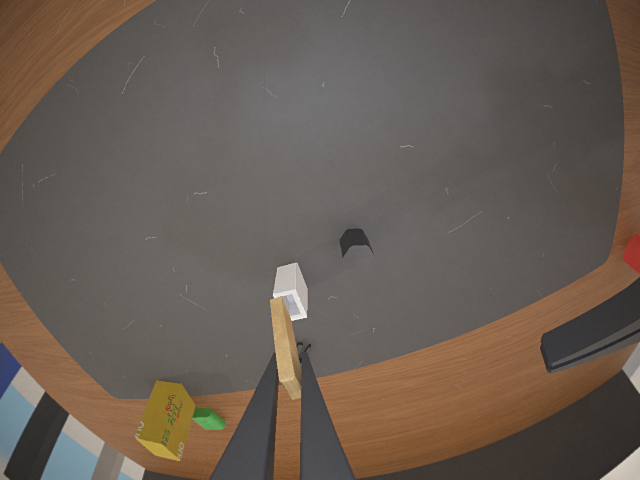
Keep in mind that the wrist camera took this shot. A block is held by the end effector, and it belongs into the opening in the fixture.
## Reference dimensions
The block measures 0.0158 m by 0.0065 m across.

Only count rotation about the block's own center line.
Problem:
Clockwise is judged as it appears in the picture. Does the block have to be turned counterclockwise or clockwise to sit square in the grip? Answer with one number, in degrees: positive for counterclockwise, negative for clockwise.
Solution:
-16
